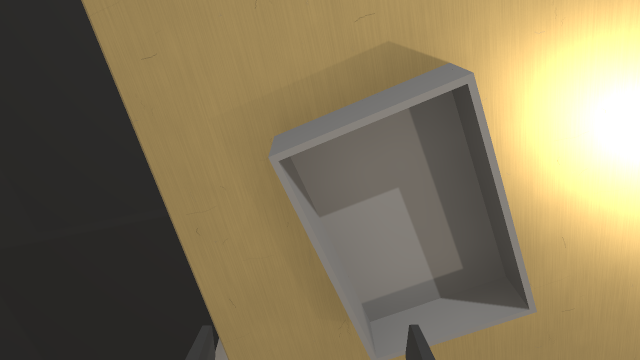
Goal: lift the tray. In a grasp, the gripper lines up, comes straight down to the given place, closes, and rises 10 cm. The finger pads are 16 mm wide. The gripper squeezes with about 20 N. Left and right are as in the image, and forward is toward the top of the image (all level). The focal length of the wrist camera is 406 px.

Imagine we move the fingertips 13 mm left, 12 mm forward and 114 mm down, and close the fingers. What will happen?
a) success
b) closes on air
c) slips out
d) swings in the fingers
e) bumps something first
a

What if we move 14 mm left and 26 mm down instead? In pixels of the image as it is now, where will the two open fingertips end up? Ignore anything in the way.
(193, 291) and (358, 290)

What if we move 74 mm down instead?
(245, 230) and (376, 230)

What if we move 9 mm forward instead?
(211, 321) and (410, 320)
